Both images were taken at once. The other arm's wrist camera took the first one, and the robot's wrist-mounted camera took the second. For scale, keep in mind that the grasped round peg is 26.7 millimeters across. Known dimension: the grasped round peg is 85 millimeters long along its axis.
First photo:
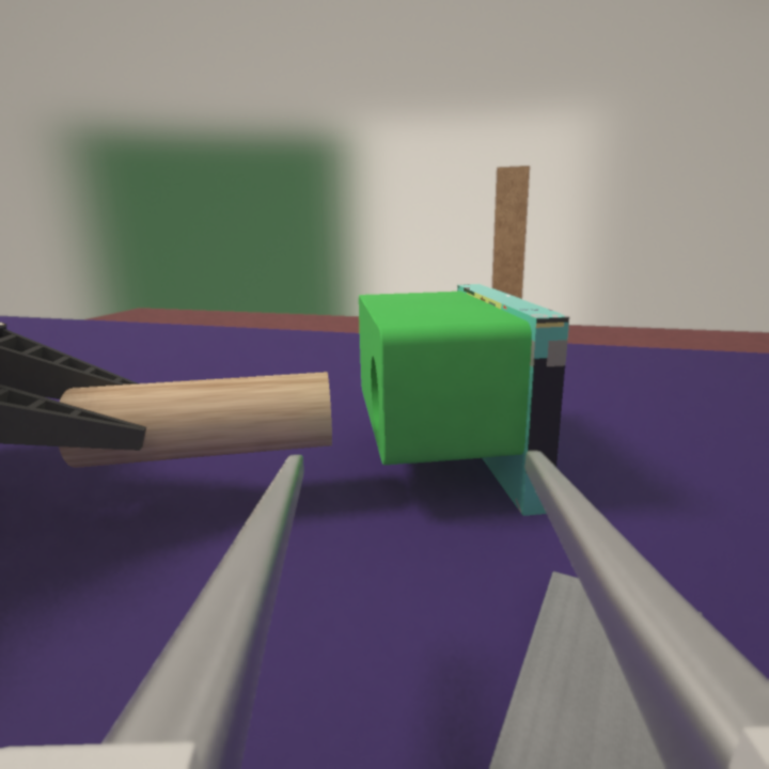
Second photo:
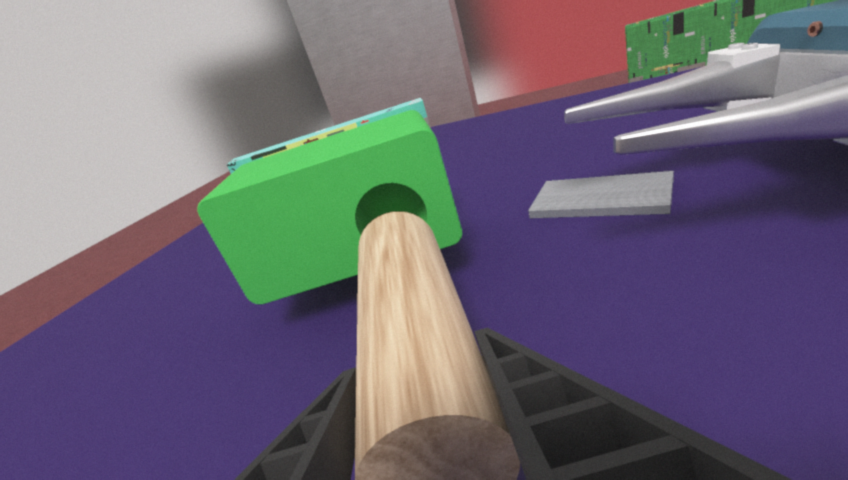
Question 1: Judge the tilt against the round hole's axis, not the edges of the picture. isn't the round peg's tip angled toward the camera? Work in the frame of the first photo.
no
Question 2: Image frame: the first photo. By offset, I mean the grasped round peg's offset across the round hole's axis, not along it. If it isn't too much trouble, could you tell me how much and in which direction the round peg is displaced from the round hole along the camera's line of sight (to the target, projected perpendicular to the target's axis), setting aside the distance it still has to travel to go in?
1.7 mm away from the camera
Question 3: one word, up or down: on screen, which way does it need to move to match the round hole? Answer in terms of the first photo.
up
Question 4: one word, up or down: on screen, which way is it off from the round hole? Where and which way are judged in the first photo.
down
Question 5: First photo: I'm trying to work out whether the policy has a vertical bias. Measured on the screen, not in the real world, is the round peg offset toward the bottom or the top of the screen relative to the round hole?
Bottom
